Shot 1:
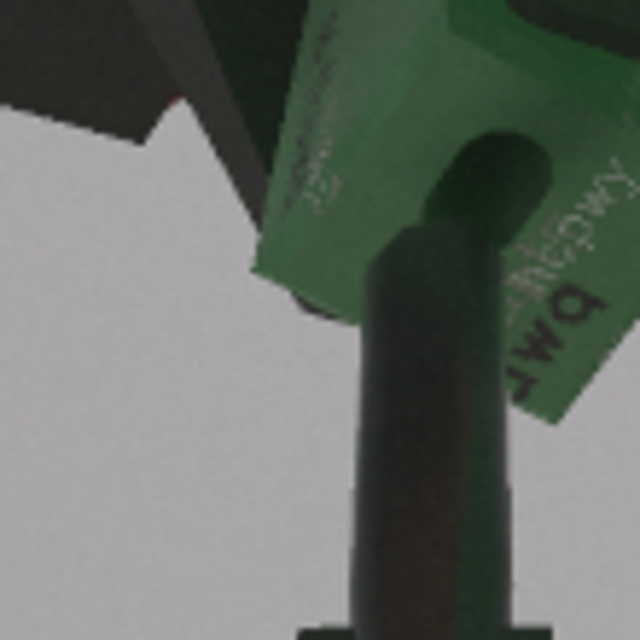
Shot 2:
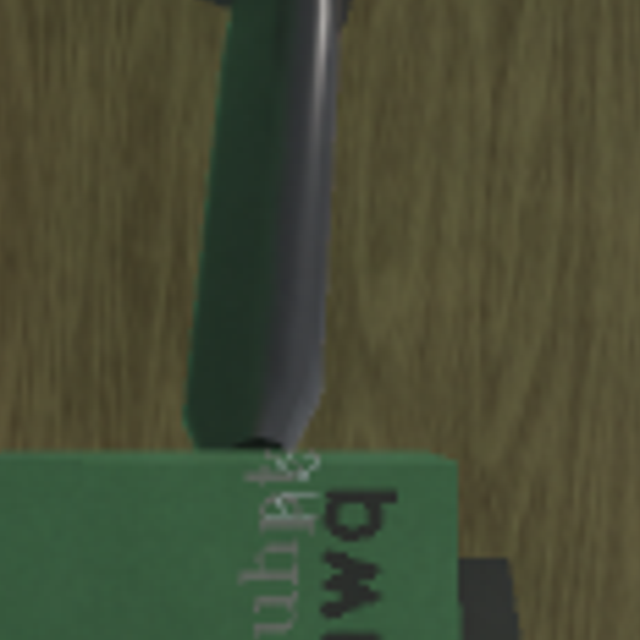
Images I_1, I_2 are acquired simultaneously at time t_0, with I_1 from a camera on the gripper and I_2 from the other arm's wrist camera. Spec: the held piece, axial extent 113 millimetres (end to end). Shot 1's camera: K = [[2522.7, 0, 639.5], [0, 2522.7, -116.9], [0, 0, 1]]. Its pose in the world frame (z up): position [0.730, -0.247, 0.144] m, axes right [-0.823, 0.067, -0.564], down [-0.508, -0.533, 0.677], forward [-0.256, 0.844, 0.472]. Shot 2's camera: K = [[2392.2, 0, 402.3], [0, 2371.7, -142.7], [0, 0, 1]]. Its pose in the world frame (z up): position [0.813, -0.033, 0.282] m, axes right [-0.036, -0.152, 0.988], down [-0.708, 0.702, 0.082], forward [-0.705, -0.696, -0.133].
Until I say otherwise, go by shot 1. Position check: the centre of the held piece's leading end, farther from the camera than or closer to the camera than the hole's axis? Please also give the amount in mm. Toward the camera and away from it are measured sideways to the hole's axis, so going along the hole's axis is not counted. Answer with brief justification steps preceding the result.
Shot 1: leading end at (434, 239), hole at (487, 194)
Shot 2: leading end at (246, 462), hole at (190, 532)
Let g be the gap along the axis, d the offset away from shot 1's camera, and s the offset to the right in shot 1
s ≈ -3.6 mm
In shot 1 it looks 3.5 mm out along the axis: 0.54 g + 0.84 d + 0.02 s = 3.5
In shot 2 it looks 4.4 mm out along the axis: 0.87 g - 0.17 d - 0.45 s = 4.4
Solving: g = 3.6 mm, d = 2.0 mm
Final answer: farther, 2.0 mm
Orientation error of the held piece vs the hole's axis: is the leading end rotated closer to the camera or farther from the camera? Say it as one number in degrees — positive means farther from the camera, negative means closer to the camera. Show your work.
Leading end at (434, 239)
30 mm back along its center line: (431, 527)
If it were straight, that would be at (406, 510)
The difference has a component of 15.7 px farther from the camera
At about 12.87 px/mm, that's 15.7 / 12.87 = 1.2 mm
Its tail end leans asin(1.2 / 30) = 2° that way, so its leading end points closer to the camera
Final answer: -2
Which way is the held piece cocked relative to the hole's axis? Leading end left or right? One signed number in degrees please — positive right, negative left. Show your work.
Leading end at (434, 239)
30 mm back along its center line: (431, 527)
If it were straight, that would be at (406, 510)
The difference has a component of 26.7 px right
At about 16.23 px/mm, that's 26.7 / 16.23 = 1.6 mm
Its tail end leans asin(1.6 / 30) = 3° that way, so its leading end points left
Final answer: -3
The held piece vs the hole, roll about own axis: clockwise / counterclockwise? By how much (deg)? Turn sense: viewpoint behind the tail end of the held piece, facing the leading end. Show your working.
Across its leading end, its midline runs from (394, 249) to (473, 230)
Matched to the hole, that would run from (413, 268) to (455, 210)
So it's rolled about 43° clockwise
Final answer: clockwise, 43°
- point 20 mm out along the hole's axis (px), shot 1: (476, 358)
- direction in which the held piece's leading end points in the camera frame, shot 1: [-0.07, -0.47, 0.88]
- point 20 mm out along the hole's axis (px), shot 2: (211, 265)
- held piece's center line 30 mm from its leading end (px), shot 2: (275, 108)
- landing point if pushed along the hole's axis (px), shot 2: (243, 513)
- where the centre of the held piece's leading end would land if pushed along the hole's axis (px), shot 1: (436, 213)
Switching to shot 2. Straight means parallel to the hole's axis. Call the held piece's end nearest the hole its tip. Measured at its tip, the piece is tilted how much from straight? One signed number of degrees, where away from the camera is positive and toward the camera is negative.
-4°
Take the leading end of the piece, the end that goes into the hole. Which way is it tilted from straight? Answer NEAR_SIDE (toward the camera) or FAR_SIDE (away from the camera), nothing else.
NEAR_SIDE
